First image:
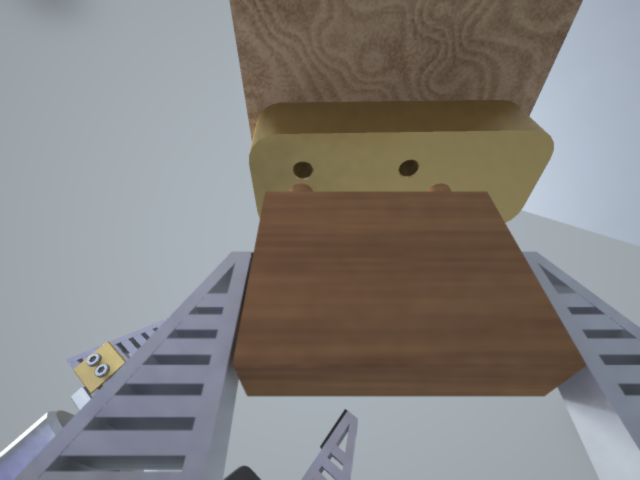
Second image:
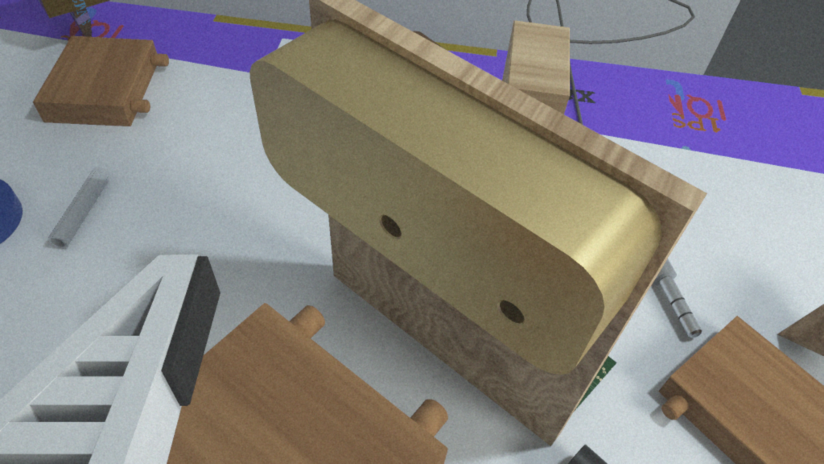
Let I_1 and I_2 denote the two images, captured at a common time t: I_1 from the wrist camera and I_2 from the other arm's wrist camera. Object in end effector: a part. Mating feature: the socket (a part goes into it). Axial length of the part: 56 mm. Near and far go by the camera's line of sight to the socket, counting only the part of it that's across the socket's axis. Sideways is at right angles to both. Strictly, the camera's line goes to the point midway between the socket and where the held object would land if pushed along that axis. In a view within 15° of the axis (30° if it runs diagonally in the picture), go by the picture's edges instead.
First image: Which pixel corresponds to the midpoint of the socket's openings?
(356, 169)
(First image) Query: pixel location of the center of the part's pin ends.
(369, 192)
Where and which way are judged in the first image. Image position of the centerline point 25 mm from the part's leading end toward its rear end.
(380, 255)
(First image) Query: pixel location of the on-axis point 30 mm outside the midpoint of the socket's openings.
(366, 222)
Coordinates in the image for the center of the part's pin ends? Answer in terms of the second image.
(374, 359)
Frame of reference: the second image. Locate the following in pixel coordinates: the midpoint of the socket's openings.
(447, 268)
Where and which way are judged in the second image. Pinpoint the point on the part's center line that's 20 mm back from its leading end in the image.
(319, 417)
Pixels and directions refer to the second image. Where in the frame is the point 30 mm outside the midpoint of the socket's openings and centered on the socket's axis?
(369, 344)
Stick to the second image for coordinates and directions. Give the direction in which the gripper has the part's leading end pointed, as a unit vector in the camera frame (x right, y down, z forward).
[0.62, -0.58, 0.52]
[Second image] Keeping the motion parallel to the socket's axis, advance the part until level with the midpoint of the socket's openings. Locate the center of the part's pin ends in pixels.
(444, 290)
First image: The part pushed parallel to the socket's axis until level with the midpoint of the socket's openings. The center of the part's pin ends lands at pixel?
(358, 144)
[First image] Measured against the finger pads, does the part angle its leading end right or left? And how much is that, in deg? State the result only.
0°
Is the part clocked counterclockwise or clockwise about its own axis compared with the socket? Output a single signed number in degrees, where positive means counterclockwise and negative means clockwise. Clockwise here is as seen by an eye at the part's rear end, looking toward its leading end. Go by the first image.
0
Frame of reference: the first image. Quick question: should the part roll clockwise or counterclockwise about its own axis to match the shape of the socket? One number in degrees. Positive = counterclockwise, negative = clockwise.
0
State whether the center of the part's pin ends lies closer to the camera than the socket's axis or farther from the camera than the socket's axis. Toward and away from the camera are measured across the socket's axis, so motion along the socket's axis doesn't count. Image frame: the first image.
closer
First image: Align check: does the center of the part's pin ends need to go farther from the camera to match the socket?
yes
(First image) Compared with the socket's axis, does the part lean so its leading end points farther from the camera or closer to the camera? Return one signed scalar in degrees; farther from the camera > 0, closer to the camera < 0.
0
